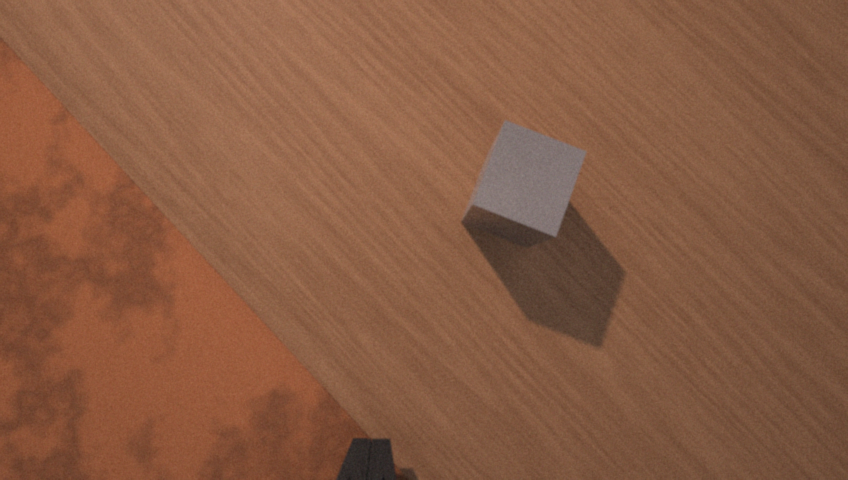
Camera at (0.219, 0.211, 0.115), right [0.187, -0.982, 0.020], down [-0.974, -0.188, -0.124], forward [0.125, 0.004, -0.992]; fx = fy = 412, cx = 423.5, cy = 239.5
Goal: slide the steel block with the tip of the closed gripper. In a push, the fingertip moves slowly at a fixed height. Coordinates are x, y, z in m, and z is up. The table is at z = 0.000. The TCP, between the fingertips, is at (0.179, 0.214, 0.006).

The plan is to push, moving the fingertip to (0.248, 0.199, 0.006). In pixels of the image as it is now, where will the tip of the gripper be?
(481, 196)

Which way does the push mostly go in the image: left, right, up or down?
up

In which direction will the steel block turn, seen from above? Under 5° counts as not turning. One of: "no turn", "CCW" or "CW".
CW
